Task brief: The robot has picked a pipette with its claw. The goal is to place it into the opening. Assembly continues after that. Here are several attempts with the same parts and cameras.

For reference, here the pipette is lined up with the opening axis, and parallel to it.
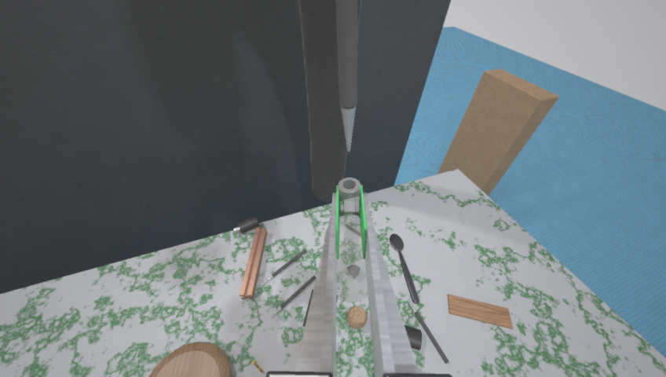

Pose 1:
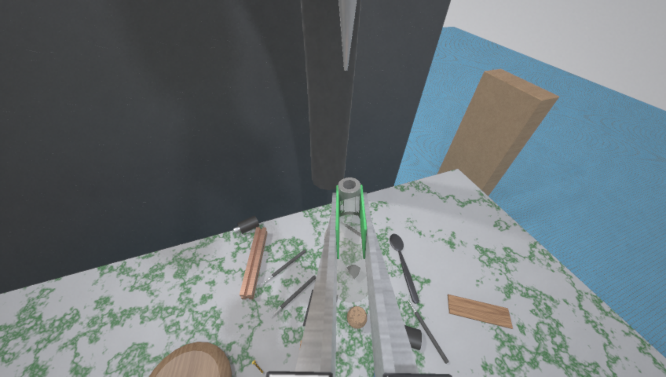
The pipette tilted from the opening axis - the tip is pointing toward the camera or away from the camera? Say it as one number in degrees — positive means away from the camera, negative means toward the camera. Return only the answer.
-5

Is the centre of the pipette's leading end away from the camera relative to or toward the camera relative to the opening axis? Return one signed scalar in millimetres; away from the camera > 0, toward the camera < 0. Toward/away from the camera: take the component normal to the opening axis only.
-5.8
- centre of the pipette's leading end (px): (345, 70)
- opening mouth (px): (349, 184)

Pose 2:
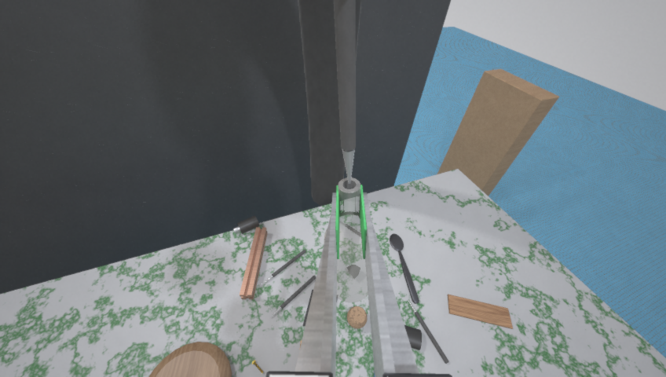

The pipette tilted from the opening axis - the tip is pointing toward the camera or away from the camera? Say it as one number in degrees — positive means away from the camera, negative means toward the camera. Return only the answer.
0

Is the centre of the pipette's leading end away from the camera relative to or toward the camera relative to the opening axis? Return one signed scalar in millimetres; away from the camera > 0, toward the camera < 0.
+0.4
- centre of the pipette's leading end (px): (349, 183)
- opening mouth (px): (349, 184)

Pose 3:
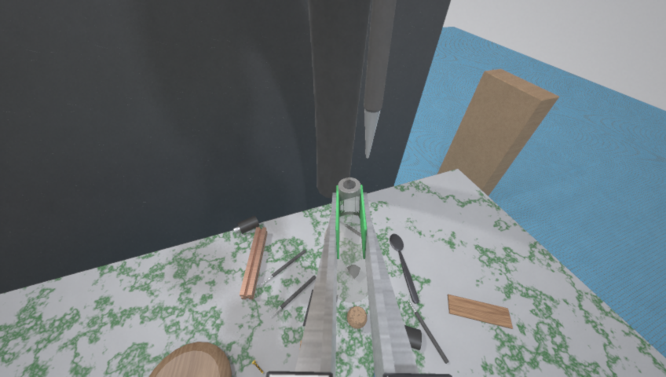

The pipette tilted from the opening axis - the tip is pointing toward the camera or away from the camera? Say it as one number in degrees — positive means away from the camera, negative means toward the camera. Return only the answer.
-2

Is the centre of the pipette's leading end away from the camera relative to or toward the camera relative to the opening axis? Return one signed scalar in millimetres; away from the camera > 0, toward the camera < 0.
-7.7
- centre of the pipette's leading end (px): (367, 157)
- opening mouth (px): (349, 184)

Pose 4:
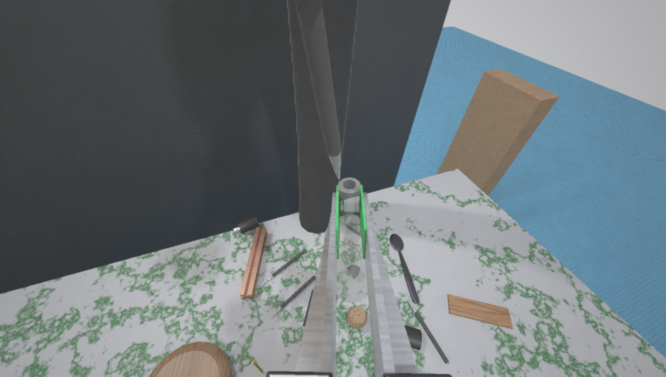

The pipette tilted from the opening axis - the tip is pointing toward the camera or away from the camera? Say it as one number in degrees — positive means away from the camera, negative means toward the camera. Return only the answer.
+14

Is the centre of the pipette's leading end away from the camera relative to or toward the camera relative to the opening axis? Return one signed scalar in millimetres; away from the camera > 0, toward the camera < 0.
+2.4
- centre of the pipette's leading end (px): (338, 178)
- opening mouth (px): (349, 184)

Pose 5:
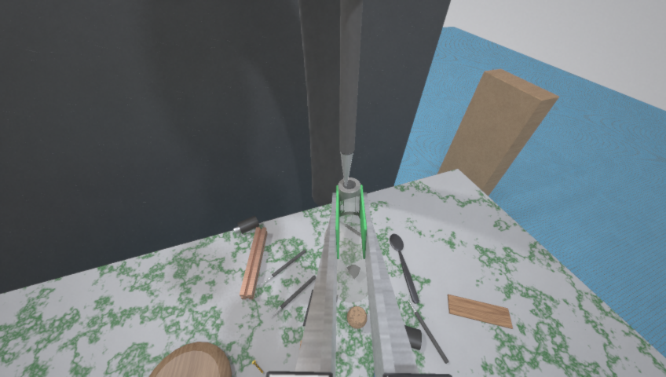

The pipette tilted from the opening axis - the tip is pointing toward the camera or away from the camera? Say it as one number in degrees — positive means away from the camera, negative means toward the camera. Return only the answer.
+1

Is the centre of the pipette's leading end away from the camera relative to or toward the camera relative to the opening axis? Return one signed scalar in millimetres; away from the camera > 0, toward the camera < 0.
-1.0
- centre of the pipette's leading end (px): (345, 185)
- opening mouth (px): (349, 184)

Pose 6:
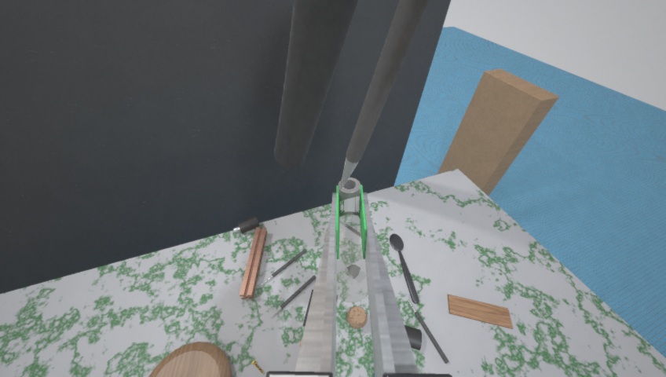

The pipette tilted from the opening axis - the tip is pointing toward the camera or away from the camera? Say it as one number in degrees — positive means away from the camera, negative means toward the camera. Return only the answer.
+10

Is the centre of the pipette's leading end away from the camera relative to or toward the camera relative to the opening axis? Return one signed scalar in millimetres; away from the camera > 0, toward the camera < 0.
-5.6
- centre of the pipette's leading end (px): (341, 187)
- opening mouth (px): (349, 184)

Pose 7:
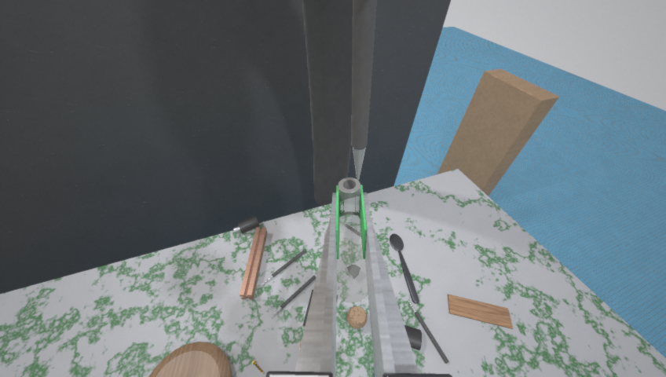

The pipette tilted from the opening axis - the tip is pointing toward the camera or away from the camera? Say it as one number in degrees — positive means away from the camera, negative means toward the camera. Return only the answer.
+5

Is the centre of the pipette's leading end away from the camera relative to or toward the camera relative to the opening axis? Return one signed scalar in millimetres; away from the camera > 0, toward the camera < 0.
-0.7
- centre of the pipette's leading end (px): (357, 179)
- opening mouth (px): (349, 184)
